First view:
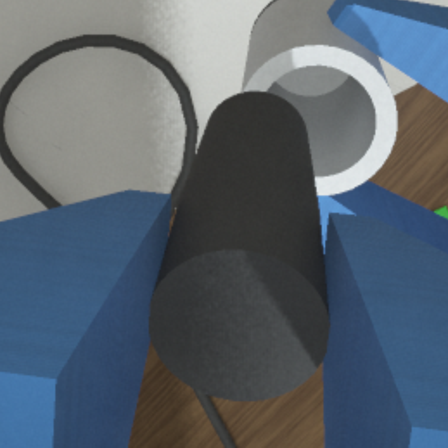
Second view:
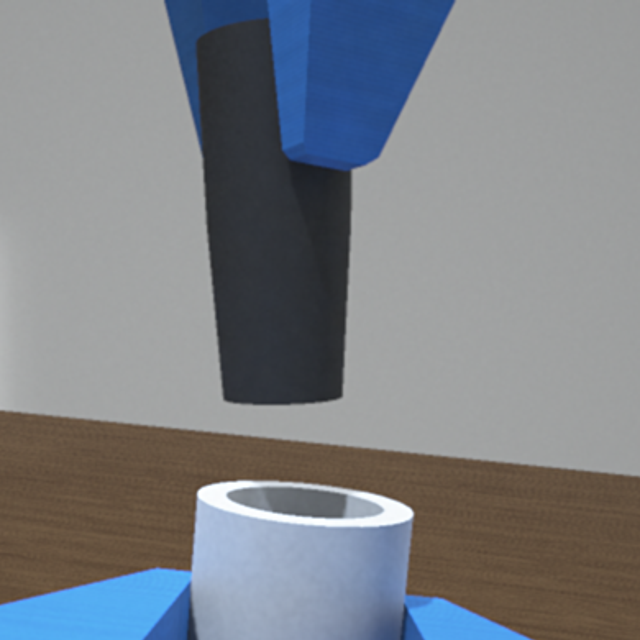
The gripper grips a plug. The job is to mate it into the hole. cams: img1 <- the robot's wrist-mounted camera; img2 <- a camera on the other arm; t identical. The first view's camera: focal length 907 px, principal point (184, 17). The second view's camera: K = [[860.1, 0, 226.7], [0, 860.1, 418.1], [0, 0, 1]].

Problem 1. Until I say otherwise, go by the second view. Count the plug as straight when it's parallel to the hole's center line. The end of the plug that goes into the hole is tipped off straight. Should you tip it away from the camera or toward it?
toward

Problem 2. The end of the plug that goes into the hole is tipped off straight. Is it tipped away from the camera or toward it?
away

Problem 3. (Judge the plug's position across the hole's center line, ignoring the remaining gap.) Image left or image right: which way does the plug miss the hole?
Image left

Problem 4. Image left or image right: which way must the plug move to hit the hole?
Image right

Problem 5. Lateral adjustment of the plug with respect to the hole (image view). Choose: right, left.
Right

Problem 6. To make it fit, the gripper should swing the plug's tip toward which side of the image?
Left

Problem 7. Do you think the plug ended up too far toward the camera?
No

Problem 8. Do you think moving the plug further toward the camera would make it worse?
No

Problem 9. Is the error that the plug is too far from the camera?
Yes
